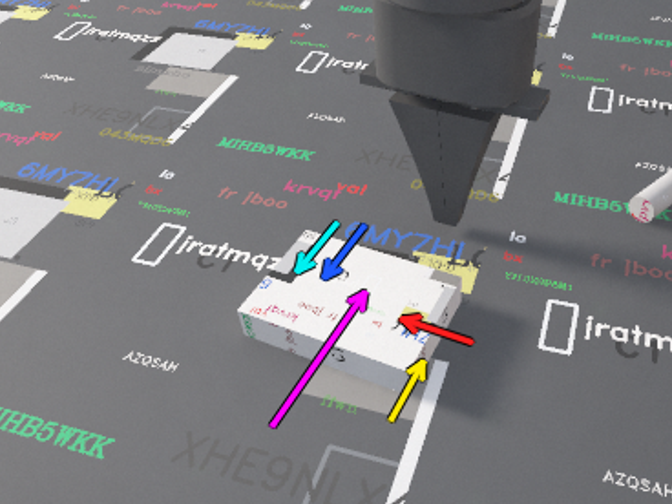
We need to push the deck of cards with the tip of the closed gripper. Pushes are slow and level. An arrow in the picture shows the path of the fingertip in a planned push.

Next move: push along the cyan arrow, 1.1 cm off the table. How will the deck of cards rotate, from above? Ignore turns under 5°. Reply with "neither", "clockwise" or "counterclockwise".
counterclockwise
